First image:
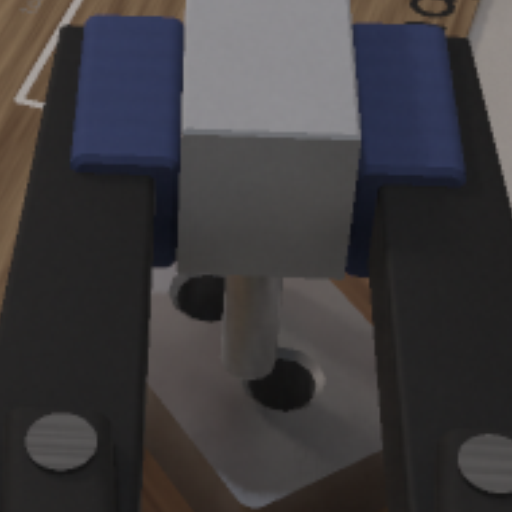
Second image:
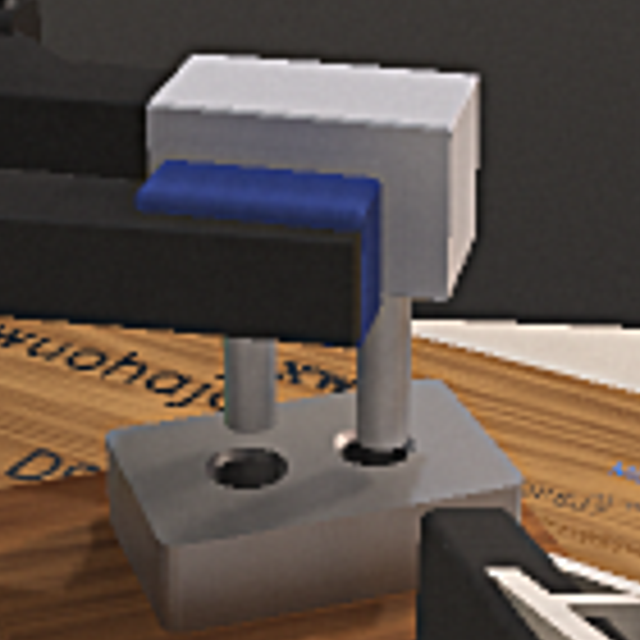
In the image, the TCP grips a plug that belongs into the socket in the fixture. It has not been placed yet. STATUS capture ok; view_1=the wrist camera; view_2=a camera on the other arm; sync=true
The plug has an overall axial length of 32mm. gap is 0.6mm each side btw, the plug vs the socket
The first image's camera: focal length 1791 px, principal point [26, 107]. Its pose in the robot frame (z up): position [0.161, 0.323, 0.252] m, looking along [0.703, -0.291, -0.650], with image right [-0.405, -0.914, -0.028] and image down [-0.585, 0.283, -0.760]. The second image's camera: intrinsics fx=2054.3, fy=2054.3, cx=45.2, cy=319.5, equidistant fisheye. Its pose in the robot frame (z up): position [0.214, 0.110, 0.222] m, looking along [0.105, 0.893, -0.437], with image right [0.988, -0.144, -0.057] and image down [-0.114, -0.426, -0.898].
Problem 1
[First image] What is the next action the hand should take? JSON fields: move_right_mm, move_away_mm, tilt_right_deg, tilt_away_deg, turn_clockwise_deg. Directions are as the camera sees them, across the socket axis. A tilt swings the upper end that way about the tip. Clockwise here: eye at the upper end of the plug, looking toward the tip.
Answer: {"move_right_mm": -0.1, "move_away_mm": -0.4, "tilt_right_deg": 0, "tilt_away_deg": 0, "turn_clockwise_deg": -33}
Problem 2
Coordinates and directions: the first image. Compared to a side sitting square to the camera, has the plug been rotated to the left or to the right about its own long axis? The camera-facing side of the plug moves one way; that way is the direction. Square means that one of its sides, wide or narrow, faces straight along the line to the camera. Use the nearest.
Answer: right
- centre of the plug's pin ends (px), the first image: [247, 308]
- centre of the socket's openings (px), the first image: [244, 334]
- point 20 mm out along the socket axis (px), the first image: [257, 171]
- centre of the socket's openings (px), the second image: [311, 456]
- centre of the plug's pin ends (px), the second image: [315, 429]
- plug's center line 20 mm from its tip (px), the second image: [316, 220]
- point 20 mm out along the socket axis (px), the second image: [311, 251]
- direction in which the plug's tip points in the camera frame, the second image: [0.06, 0.90, 0.44]
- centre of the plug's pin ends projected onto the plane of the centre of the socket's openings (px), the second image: [315, 457]
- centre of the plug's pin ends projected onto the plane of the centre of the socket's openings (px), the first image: [245, 331]
